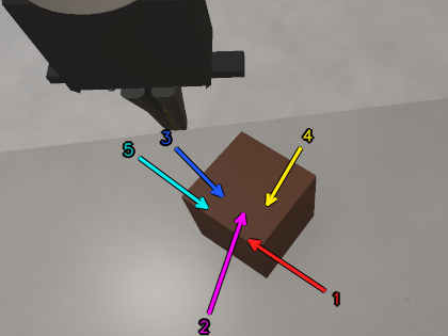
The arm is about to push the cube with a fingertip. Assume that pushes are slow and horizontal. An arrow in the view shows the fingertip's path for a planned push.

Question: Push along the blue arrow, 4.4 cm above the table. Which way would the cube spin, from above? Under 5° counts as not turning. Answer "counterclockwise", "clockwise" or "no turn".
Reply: counterclockwise
